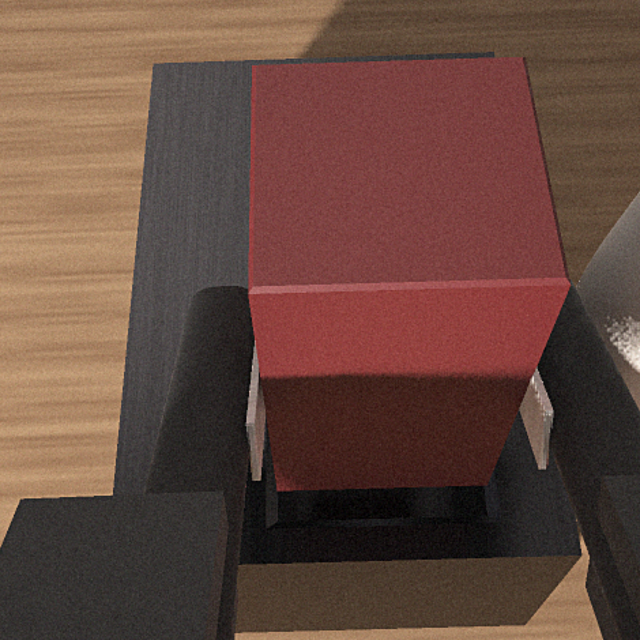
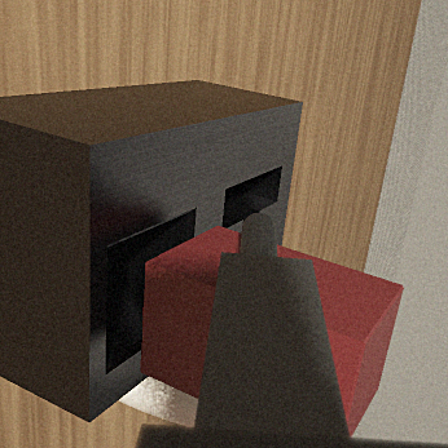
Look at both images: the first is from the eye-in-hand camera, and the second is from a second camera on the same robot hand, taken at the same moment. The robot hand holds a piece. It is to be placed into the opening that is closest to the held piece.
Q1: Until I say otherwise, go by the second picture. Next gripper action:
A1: It's lined up and straight, so slide it straight in.
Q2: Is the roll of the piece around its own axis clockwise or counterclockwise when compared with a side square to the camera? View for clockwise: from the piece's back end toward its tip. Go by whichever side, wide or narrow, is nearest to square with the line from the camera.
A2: counterclockwise
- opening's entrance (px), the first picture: (376, 418)
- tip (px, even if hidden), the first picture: (375, 395)
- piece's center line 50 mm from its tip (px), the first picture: (392, 228)
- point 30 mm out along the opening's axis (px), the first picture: (384, 340)
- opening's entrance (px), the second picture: (153, 286)
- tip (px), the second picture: (179, 294)
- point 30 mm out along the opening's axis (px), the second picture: (235, 317)
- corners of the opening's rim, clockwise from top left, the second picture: (112, 249), (192, 214), (184, 314), (110, 366)
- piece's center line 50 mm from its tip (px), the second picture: (328, 352)
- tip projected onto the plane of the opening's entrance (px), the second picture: (153, 284)
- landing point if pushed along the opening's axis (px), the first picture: (373, 419)
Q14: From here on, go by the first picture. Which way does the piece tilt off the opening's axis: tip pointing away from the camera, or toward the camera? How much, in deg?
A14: 0°
